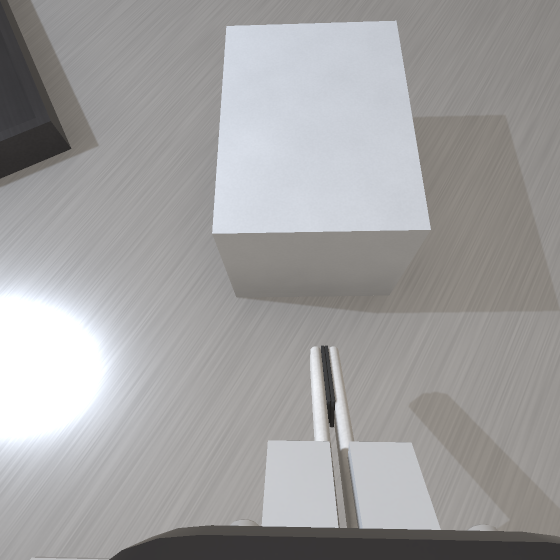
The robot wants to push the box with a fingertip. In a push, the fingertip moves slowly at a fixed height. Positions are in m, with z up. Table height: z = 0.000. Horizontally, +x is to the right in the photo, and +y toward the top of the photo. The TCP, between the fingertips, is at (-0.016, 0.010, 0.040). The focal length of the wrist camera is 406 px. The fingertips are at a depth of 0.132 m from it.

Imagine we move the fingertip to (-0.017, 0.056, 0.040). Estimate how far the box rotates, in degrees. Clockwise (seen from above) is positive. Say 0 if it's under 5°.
0

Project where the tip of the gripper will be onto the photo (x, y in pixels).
(317, 232)

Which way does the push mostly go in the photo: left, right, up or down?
up

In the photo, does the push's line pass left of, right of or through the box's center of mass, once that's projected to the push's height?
Through it

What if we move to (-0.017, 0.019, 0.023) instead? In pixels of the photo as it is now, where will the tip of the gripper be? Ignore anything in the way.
(316, 341)
